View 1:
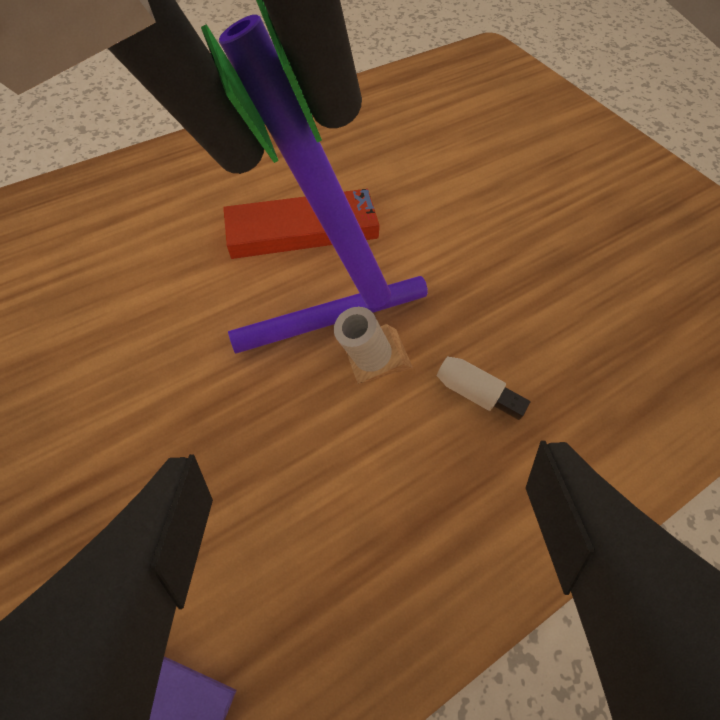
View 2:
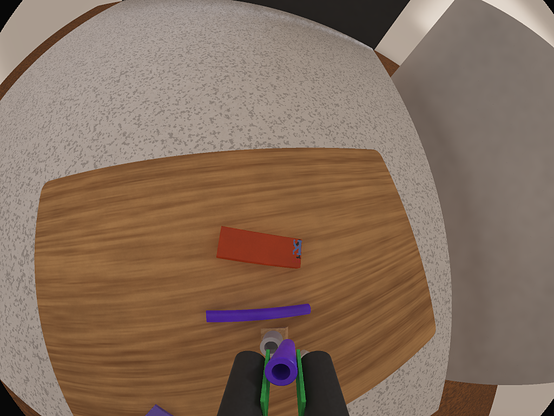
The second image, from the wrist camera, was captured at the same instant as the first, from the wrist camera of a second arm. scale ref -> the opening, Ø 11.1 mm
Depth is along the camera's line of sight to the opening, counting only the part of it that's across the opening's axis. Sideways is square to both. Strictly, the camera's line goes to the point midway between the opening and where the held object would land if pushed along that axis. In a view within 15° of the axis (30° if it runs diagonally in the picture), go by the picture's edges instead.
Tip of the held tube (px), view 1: [377, 297]
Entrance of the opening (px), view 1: [354, 326]
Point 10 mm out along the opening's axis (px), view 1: [347, 314]
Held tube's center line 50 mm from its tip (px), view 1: [324, 193]
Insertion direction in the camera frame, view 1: [0.28, 0.38, 0.88]
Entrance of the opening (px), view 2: [271, 347]
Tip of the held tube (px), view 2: [287, 345]
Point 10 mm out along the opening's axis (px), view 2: [270, 351]
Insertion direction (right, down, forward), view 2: [0.01, 0.38, 0.93]
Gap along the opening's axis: 6.8 mm
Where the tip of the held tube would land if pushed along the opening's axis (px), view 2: [287, 343]
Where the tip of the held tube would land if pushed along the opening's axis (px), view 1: [381, 305]
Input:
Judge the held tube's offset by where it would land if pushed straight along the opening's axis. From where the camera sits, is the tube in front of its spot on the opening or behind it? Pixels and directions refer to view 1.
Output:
behind
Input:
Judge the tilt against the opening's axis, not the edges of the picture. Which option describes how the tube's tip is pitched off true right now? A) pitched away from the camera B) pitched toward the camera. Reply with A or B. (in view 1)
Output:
B
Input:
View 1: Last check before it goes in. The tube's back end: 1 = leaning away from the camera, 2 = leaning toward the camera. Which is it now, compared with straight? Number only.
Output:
1
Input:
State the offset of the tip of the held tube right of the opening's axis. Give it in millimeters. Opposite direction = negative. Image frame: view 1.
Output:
13.5
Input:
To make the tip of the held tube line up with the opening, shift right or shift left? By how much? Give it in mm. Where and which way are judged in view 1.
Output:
Left, 13.5 mm
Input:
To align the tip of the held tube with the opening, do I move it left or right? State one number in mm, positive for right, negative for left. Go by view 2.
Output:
-12.6
